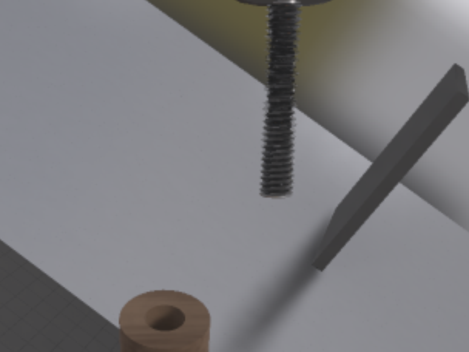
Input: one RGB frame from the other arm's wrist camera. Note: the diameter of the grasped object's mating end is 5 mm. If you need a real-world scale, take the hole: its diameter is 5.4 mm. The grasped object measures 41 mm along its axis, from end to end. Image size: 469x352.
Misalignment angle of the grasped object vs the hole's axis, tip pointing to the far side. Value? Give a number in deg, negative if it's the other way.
-21

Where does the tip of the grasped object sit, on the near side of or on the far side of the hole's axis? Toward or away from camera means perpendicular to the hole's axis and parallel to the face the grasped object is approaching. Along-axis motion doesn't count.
Far side

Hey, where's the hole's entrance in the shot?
(164, 317)

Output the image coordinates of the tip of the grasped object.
(276, 195)

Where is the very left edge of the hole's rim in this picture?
(144, 316)

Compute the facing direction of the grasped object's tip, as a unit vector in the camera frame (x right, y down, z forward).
[0.00, 0.96, 0.26]

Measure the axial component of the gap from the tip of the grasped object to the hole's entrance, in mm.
8.5 mm

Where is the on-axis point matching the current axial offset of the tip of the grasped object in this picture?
(165, 265)

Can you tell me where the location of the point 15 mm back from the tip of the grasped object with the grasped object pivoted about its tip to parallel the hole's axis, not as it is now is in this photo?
(287, 96)

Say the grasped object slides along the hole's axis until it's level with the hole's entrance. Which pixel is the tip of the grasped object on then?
(270, 244)

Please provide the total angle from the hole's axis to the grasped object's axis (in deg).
21°
